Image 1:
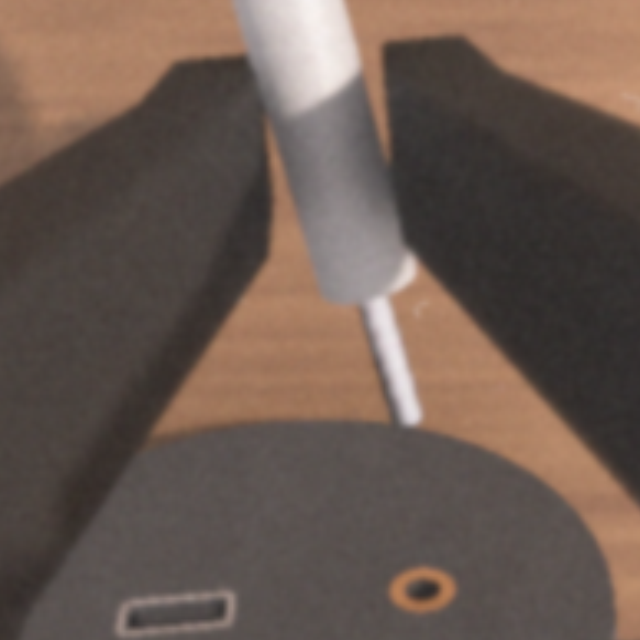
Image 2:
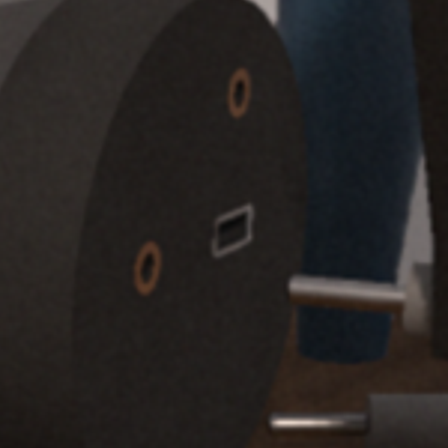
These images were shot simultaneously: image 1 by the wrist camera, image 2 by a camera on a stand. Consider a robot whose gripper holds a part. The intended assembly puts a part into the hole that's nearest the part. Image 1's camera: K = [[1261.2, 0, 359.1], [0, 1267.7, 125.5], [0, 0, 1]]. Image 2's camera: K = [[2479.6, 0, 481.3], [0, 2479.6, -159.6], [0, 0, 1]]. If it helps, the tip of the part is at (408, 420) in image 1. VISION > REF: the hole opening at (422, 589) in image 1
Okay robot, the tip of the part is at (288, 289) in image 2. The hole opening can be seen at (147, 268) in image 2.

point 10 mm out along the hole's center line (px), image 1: (416, 517)
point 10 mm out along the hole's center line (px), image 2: (209, 276)
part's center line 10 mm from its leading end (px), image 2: (356, 295)
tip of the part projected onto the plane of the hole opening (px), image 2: (147, 269)
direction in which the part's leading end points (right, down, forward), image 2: [-0.99, -0.06, 0.16]
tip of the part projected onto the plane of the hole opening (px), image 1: (422, 588)
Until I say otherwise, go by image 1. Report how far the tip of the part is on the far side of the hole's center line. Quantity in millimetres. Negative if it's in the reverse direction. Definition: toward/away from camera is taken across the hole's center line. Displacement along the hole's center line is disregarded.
0.2
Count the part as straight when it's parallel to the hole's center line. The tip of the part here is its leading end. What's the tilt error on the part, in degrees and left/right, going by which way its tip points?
10° right
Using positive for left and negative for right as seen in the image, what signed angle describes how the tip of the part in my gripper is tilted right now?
-10°
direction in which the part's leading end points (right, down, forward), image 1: [0.26, 0.92, 0.29]
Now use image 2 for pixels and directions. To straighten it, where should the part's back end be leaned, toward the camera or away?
It should be leaned toward the camera.
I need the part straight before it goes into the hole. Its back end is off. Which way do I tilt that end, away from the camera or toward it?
Toward the camera.
